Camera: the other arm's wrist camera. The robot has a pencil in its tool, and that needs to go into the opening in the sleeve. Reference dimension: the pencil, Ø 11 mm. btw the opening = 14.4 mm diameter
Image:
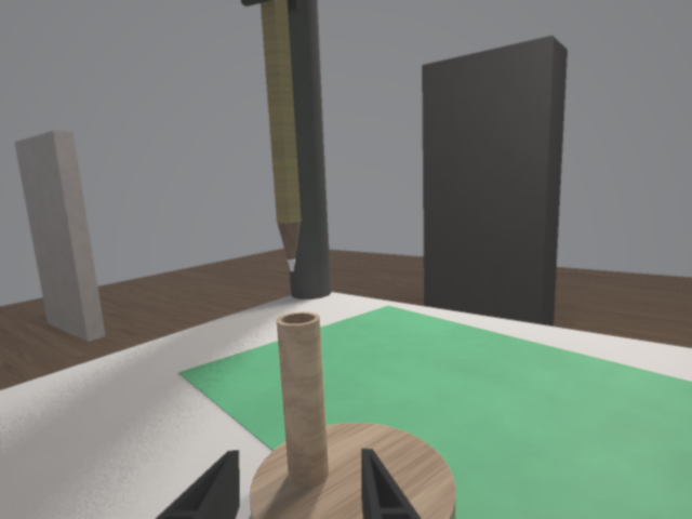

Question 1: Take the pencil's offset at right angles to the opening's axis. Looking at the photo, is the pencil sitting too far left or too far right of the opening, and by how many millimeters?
Too far left, 1 mm

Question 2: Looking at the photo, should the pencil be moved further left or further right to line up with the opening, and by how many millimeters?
Further right, 1 mm

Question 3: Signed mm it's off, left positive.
1 mm
